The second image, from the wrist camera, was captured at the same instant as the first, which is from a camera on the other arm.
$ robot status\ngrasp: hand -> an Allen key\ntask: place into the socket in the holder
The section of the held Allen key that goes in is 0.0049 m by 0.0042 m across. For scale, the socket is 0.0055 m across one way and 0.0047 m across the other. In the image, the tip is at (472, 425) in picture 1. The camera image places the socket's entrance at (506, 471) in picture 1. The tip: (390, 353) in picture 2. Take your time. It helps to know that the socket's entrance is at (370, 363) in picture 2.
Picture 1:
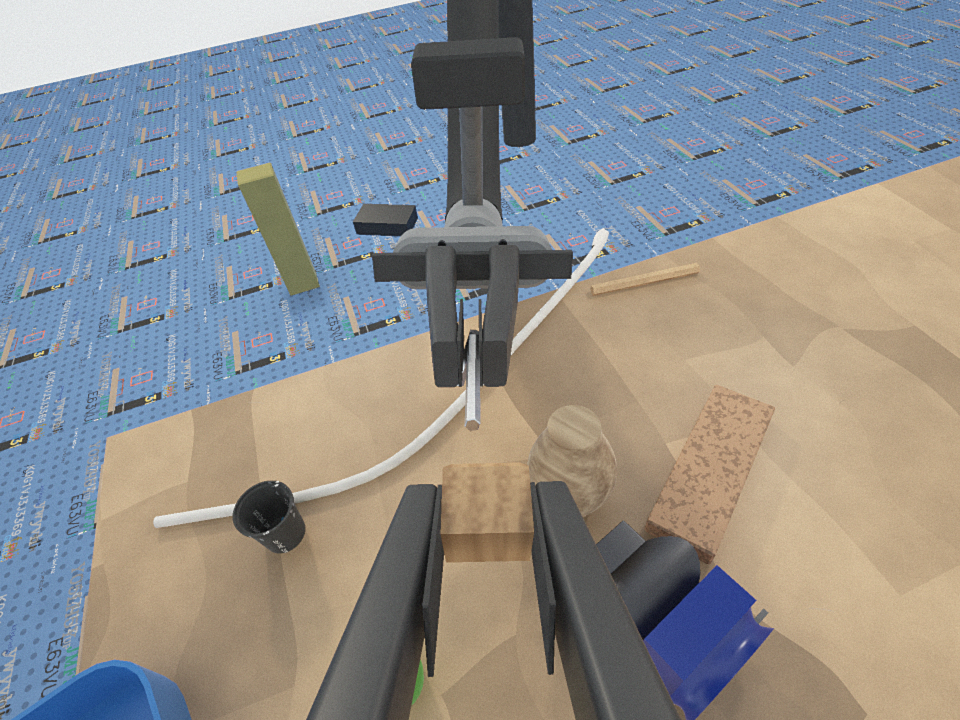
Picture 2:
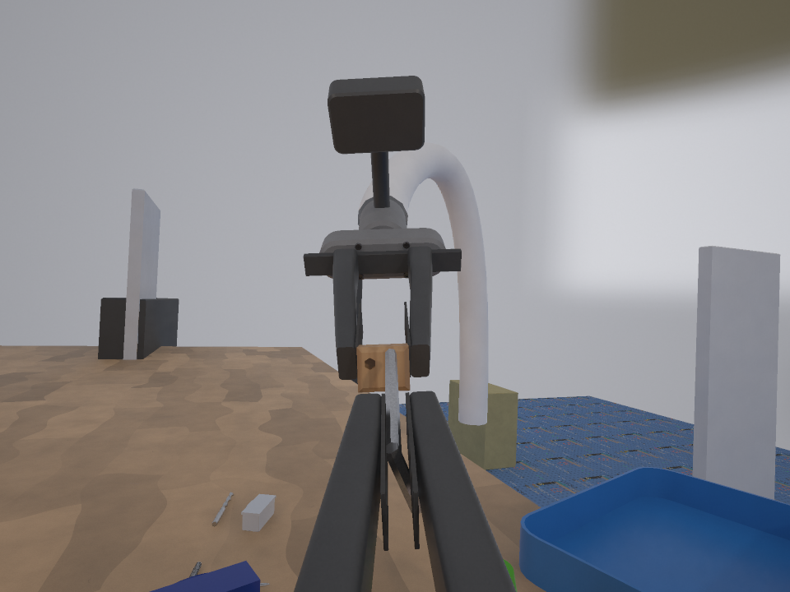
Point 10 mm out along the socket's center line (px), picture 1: (504, 441)
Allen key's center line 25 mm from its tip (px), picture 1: (473, 383)
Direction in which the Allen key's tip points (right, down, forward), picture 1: [0.00, 0.45, -0.89]
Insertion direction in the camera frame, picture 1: [0.01, 0.77, -0.64]
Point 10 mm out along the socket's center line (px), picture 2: (368, 366)
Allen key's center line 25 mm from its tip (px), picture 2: (391, 384)
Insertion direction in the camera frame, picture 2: [-0.01, 0.05, 1.00]
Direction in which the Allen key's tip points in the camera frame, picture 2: [-0.02, -0.35, 0.94]
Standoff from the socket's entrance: 12.4 mm
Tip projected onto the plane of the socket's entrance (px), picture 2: (390, 350)
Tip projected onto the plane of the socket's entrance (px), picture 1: (472, 462)
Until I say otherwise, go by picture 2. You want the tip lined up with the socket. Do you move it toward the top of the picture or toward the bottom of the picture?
Down
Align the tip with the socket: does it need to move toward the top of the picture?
No
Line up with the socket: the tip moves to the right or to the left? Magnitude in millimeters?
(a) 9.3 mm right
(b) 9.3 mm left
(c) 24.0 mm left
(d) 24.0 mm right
b
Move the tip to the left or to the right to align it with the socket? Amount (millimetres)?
Left, 9.3 mm
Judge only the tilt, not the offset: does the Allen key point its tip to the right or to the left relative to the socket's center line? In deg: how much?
Left, 1°
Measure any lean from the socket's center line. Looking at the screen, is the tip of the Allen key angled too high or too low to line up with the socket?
Too high
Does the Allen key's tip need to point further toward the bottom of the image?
Yes
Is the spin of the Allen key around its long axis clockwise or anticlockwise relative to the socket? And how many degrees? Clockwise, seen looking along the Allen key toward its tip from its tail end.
Anticlockwise, 18°
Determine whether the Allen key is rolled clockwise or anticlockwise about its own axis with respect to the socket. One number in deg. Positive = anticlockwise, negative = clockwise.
18
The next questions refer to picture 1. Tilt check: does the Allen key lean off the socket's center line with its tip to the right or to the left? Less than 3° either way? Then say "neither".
neither
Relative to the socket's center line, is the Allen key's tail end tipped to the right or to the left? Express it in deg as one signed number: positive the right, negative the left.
0
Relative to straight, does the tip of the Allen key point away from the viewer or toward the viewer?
toward
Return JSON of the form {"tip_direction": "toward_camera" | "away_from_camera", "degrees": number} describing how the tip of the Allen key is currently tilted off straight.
{"tip_direction": "toward_camera", "degrees": 23}
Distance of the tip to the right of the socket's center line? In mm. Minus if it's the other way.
-9.5
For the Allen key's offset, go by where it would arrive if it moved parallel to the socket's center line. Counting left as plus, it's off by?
9.5 mm
